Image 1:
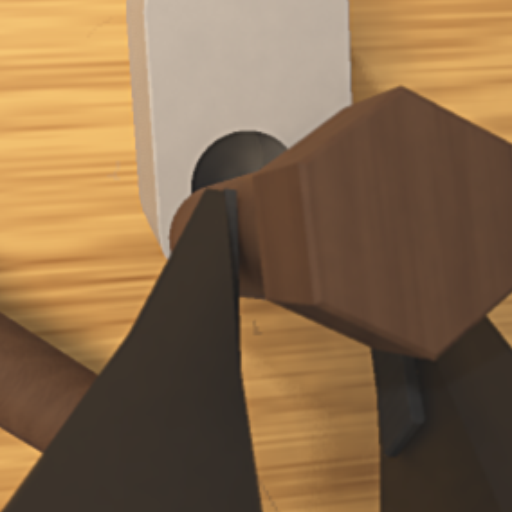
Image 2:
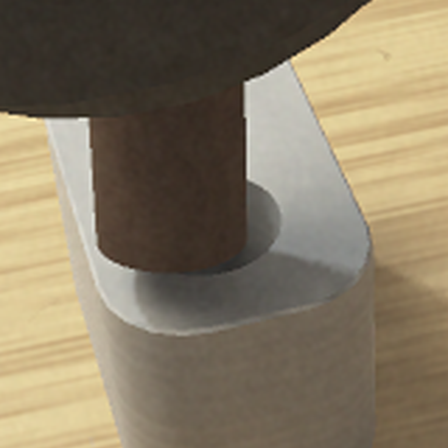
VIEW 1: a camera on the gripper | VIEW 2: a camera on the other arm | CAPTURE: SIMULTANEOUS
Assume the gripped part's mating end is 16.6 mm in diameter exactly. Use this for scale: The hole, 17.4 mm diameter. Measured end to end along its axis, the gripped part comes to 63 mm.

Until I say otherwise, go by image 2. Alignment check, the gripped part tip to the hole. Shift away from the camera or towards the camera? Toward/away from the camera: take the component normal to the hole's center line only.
Away
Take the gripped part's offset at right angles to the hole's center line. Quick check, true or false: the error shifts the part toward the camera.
True
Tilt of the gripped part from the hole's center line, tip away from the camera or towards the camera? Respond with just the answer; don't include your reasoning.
Towards
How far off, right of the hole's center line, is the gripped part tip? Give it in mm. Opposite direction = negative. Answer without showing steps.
-3.9
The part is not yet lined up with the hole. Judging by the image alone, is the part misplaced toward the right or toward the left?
Toward the left
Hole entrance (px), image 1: (246, 185)
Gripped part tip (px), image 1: (222, 239)
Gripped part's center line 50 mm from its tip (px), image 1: (360, 226)
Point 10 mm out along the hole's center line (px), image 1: (260, 198)
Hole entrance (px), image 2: (205, 223)
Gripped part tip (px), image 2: (172, 238)
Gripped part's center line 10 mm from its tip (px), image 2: (168, 153)
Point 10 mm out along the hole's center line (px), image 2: (198, 155)
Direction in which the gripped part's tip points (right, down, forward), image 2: [0.01, 0.85, 0.53]
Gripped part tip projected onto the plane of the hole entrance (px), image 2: (176, 271)
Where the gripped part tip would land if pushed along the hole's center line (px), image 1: (216, 231)
